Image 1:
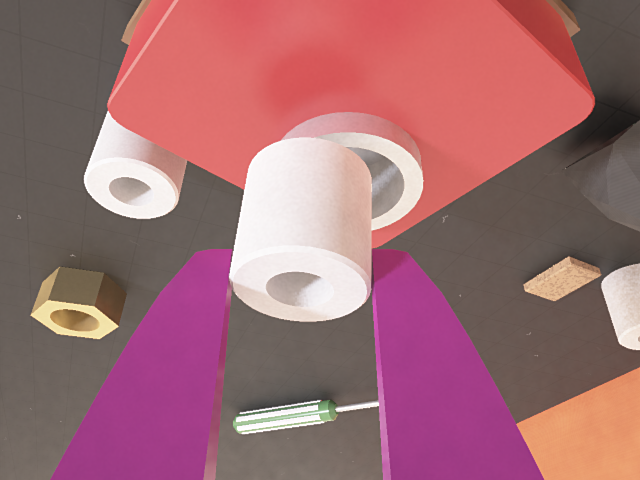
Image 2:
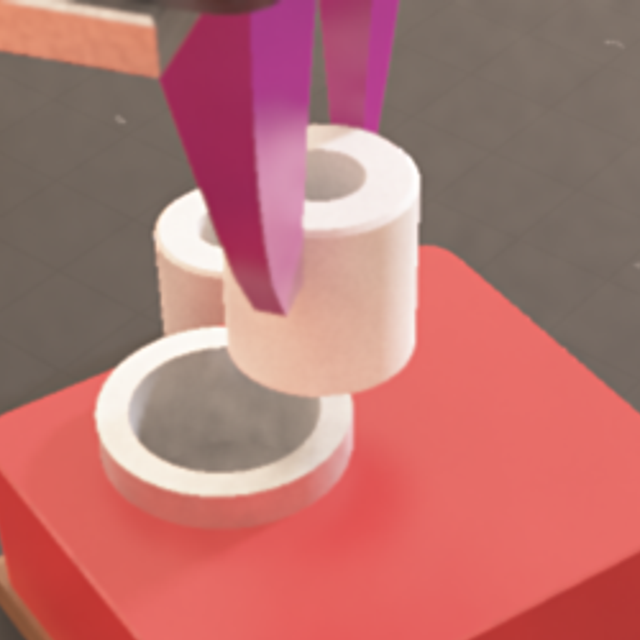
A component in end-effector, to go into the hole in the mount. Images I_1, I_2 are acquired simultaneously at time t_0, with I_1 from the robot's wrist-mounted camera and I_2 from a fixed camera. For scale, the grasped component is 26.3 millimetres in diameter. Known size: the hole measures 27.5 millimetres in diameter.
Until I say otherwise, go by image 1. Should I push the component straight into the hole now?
No. Shift the component 8.3 mm right and 11.9 mm away from the camera. Then push it straight in.
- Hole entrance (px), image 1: (346, 188)
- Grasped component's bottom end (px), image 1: (309, 182)
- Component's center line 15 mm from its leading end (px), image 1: (304, 240)
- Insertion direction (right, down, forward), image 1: [0.03, -0.81, 0.59]
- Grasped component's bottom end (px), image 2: (320, 337)
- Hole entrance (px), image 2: (224, 407)
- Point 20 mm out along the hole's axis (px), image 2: (216, 295)
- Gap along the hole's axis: 9.0 mm
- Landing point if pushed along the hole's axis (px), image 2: (321, 386)
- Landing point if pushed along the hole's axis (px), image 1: (310, 152)

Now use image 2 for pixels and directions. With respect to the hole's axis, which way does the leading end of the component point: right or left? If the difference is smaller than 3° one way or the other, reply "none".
none
